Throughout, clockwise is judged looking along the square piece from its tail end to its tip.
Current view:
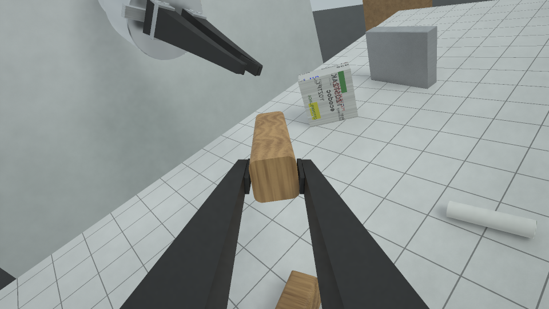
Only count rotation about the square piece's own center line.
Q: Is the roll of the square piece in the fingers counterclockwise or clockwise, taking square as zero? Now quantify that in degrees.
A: counterclockwise, 7.9°

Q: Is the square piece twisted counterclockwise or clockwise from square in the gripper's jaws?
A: counterclockwise
